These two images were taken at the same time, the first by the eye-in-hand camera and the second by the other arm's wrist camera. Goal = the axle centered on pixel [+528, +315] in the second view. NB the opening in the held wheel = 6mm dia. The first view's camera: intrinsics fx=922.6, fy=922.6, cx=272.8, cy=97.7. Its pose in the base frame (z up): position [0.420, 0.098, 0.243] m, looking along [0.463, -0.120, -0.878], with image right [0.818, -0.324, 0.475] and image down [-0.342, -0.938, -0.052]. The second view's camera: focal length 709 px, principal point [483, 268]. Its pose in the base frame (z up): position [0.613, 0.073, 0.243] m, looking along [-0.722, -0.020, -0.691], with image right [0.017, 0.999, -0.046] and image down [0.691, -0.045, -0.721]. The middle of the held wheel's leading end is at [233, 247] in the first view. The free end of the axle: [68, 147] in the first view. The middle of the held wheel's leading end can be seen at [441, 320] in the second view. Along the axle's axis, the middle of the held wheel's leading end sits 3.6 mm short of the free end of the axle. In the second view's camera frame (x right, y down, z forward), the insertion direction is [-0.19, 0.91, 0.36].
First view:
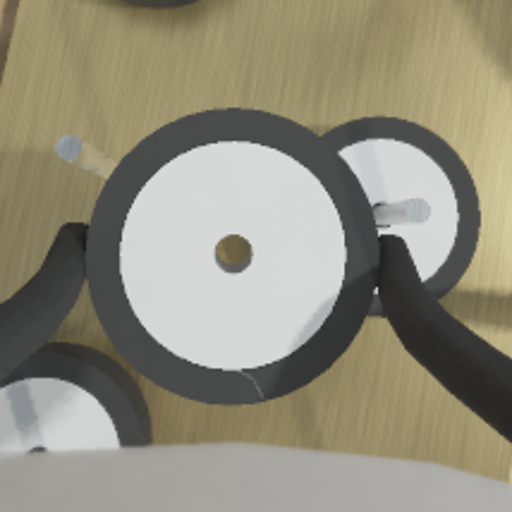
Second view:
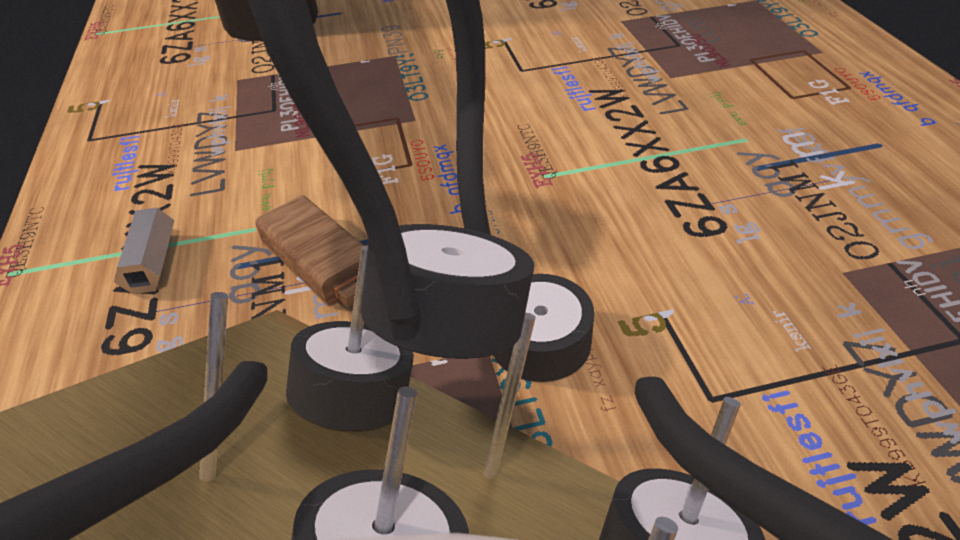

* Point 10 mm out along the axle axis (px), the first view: [58, 141]
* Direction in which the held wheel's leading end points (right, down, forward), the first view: [-0.05, 0.11, 0.99]
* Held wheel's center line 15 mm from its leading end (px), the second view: [449, 271]
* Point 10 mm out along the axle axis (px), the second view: [535, 287]
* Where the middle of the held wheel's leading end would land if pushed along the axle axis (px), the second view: [439, 332]
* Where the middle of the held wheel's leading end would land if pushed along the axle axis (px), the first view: [233, 246]
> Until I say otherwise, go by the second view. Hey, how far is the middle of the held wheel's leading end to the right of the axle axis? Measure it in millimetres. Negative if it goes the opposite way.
-24.8
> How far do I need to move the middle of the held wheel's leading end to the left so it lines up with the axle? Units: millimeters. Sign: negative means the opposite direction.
-24.8
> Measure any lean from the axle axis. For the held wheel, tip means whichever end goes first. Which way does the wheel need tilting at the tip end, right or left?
Left
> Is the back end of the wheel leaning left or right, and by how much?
Left, 2°
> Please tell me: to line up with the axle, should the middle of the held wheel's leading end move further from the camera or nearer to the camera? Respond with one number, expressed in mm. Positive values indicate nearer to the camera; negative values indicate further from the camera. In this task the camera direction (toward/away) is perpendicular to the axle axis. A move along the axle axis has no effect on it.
-24.2
